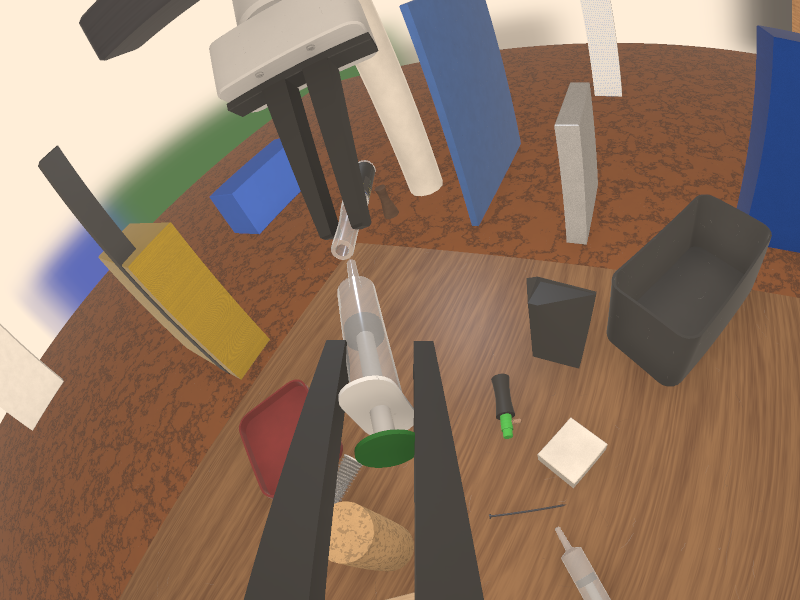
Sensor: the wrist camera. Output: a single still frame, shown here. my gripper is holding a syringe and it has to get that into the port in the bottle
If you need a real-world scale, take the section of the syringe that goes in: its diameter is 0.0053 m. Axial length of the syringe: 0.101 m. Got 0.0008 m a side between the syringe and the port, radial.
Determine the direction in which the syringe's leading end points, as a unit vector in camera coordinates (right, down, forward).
[-0.21, -0.59, 0.78]
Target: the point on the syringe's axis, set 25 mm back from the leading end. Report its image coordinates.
[356, 294]
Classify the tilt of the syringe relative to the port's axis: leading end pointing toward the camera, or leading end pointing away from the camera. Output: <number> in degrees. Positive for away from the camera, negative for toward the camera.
4
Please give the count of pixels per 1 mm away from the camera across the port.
1.7
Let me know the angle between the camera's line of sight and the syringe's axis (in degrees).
33°
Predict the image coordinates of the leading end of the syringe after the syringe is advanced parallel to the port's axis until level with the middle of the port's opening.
[353, 250]
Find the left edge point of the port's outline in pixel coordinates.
[335, 248]
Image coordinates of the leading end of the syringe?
[351, 263]
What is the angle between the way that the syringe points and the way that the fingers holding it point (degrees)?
12°
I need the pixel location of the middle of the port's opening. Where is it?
[342, 250]
